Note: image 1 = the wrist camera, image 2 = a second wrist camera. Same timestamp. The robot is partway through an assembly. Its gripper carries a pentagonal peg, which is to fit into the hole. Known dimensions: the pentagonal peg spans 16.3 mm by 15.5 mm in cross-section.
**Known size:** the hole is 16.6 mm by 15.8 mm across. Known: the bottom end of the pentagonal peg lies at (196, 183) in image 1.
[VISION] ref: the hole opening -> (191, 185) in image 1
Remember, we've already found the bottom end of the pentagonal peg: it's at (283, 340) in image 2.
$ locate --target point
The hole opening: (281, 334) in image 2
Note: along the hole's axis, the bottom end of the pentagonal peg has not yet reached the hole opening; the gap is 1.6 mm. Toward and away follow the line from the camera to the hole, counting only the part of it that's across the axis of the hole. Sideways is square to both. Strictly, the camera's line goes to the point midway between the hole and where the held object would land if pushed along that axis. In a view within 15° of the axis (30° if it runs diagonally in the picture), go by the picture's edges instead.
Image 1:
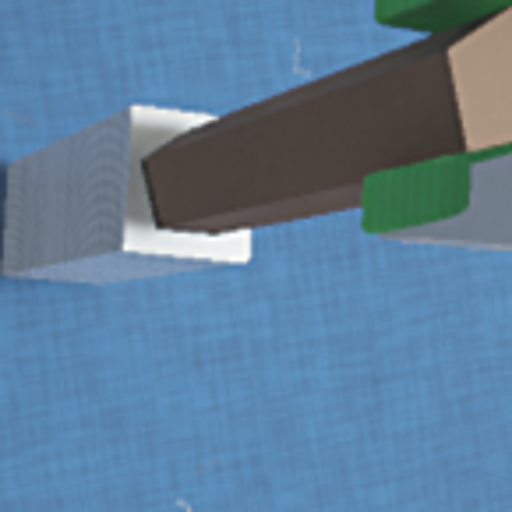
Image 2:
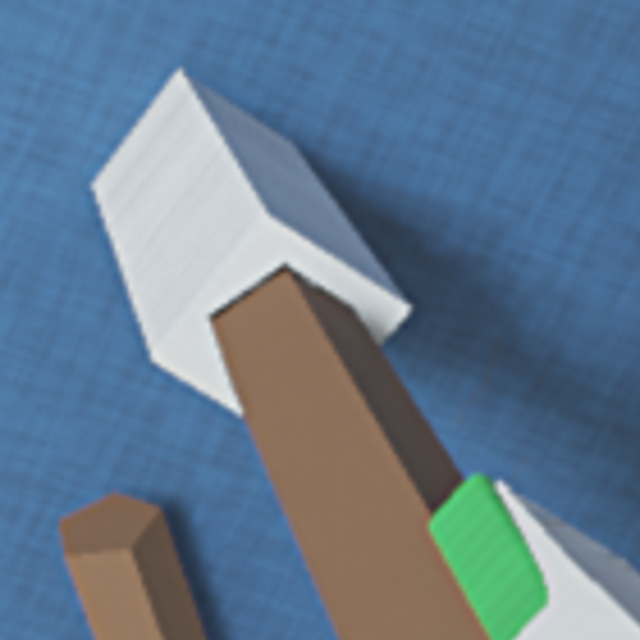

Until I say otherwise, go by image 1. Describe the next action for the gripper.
It's lined up and straight, so slide it straight in.
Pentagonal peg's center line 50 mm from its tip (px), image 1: (403, 123)
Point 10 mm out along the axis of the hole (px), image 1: (223, 175)
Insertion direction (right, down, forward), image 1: [-0.32, -0.02, 0.95]
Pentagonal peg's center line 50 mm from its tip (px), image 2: (419, 598)
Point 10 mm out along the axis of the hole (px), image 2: (302, 374)
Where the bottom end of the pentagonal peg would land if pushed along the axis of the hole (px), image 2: (280, 334)
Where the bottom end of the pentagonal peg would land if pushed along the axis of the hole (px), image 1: (191, 184)
